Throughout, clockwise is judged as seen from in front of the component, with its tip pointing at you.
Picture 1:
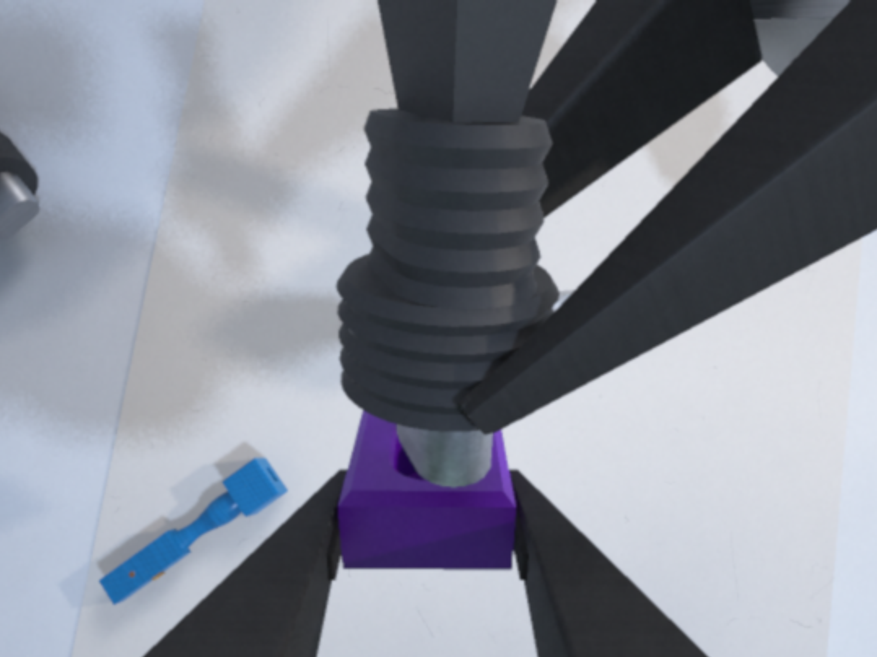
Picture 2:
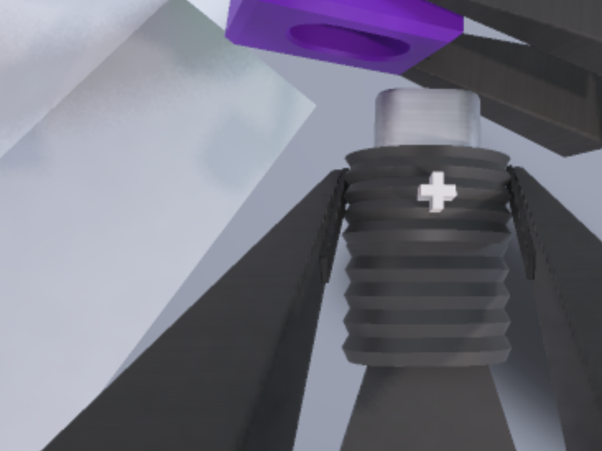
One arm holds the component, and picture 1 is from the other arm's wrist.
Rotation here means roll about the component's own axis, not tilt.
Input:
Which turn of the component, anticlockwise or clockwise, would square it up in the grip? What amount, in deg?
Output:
5 deg clockwise
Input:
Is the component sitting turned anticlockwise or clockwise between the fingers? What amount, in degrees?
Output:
5 deg anticlockwise
